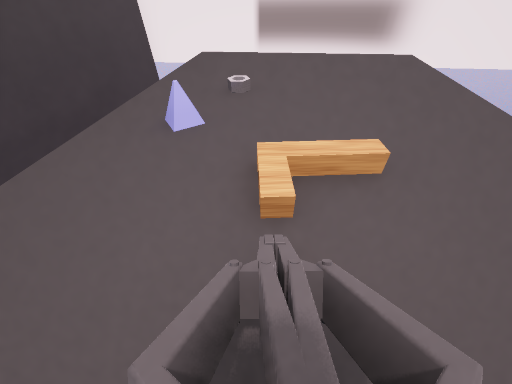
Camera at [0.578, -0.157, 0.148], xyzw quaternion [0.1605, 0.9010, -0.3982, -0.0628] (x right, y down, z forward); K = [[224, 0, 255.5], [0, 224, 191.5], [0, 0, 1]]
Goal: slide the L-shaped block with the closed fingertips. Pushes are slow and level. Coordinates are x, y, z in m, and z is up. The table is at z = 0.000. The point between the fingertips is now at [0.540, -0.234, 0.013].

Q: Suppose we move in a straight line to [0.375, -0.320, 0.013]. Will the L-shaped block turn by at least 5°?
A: Yes

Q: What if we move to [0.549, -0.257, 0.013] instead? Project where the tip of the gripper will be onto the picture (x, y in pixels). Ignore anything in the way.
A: [249, 231]

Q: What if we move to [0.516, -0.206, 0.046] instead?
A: [338, 247]

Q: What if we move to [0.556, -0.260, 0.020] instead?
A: [239, 224]
